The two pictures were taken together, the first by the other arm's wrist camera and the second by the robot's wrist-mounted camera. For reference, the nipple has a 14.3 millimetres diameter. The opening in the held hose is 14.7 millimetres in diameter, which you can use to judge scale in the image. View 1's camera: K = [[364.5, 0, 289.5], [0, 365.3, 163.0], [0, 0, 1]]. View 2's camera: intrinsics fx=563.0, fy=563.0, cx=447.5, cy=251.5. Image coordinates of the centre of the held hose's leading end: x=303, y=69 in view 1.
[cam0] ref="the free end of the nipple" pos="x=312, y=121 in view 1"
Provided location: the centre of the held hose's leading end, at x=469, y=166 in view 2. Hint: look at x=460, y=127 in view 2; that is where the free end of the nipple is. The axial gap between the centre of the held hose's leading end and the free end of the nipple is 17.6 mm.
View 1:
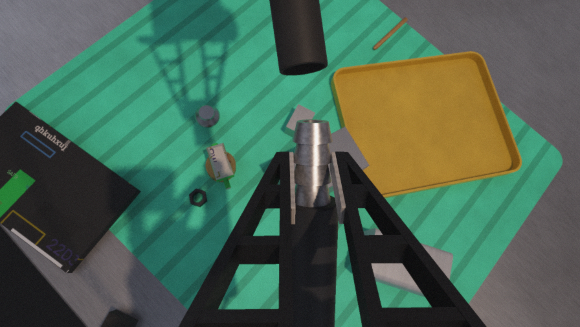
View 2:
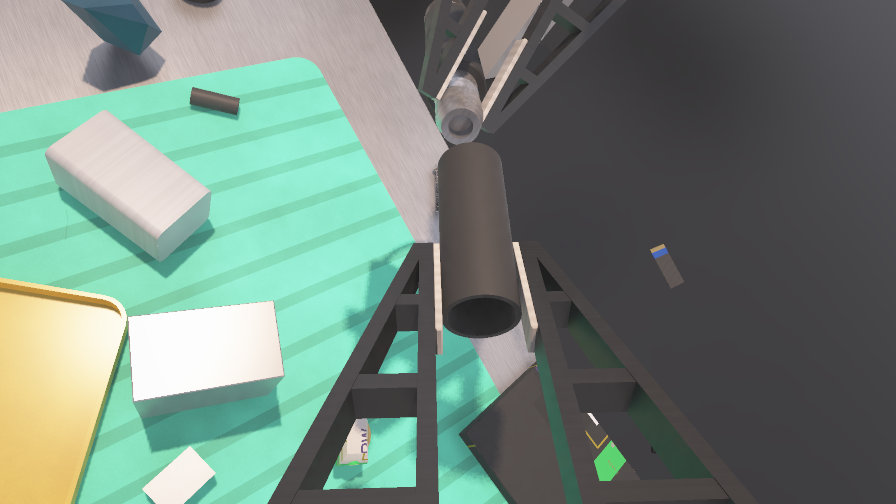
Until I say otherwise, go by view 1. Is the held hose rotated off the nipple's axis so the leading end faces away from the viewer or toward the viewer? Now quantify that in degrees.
12 degrees toward

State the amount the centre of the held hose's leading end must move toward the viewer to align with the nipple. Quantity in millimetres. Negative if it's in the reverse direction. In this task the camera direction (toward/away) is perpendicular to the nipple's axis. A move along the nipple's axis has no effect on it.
2

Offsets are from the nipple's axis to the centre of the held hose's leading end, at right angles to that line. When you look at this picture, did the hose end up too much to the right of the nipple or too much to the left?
left

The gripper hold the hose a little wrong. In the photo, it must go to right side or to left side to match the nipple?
Right side

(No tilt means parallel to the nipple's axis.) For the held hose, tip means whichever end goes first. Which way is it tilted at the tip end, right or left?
right

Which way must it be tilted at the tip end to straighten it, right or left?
left

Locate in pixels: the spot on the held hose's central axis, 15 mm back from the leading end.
x=297, y=25

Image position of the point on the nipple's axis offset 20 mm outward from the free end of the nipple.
x=313, y=61

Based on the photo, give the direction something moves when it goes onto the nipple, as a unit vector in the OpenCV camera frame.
[0.00, 0.97, 0.24]

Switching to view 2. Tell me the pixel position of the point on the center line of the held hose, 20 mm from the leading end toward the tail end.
x=474, y=222

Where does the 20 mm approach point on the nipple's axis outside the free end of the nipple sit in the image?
x=464, y=158

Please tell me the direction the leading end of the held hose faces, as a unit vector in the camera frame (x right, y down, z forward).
[-0.03, -0.77, 0.63]

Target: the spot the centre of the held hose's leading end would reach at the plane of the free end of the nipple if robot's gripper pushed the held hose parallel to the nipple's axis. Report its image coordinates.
x=465, y=138

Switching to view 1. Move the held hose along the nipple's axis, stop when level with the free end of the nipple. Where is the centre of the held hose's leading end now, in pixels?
x=303, y=120

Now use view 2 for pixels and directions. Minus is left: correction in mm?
-1 mm

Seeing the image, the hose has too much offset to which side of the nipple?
The right

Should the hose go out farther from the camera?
No

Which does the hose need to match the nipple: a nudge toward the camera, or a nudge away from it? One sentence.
It needs a nudge toward the camera.
